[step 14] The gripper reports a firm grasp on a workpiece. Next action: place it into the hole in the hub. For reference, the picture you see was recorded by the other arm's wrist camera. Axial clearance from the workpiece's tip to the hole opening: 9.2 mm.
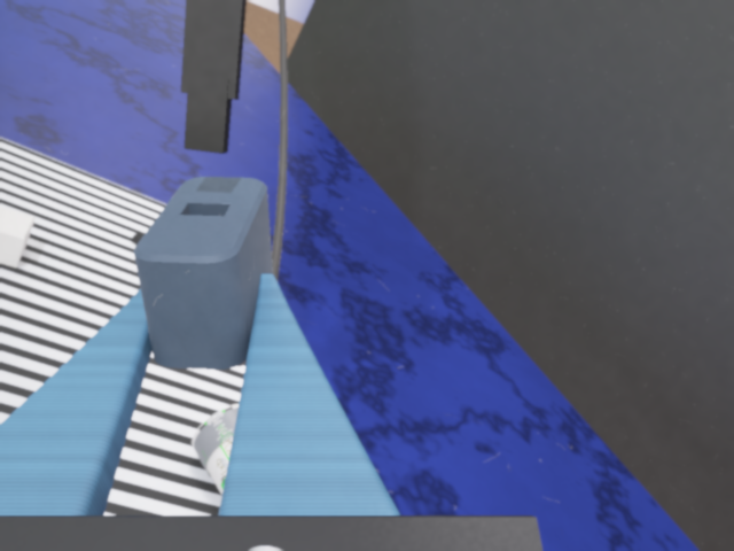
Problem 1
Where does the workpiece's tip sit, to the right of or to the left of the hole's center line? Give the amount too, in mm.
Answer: 1 mm right
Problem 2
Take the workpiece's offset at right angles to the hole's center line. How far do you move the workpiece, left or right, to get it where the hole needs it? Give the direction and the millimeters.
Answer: 1 mm left
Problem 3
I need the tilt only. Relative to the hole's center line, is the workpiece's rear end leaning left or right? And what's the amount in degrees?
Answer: 11 degrees right
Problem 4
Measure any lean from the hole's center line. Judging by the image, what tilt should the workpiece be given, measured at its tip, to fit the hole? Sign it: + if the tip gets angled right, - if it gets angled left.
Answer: 11°
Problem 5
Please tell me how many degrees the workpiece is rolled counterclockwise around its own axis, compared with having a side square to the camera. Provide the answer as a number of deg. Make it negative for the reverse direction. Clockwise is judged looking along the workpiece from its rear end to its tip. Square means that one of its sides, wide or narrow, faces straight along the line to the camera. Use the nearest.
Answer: -14
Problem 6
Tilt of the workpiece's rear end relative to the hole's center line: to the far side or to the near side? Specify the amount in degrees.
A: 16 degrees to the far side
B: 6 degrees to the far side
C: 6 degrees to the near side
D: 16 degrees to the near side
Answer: A
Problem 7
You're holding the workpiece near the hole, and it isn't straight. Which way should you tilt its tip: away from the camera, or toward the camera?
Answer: away
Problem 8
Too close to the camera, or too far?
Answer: Too far.
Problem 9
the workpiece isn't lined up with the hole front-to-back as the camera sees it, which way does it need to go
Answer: forward, toward the camera
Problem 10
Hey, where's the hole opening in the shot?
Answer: x=205, y=208
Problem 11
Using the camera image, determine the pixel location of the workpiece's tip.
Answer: x=206, y=151
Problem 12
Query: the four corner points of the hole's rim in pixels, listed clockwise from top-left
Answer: x=188, y=202, x=230, y=203, x=223, y=215, x=180, y=214
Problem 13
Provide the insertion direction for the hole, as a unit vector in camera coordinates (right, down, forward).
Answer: [-0.01, 0.86, 0.51]
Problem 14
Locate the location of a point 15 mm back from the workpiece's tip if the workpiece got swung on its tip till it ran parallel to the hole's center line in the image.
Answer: x=196, y=63
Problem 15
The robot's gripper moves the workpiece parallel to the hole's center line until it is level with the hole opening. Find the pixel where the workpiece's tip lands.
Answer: x=211, y=199
